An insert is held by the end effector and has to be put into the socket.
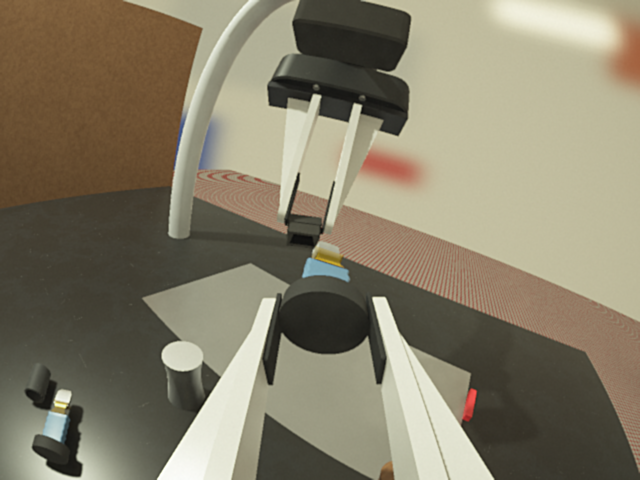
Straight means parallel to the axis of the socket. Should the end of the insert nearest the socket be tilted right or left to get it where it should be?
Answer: left
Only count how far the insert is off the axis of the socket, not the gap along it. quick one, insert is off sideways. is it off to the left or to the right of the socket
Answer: to the right
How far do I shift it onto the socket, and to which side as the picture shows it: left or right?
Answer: 13.7 mm to the left
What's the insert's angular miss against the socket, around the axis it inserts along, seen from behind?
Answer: 10 degrees clockwise
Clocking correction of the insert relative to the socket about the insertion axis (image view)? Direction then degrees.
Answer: CCW 10 deg
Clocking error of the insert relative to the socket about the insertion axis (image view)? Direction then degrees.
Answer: CW 10 deg
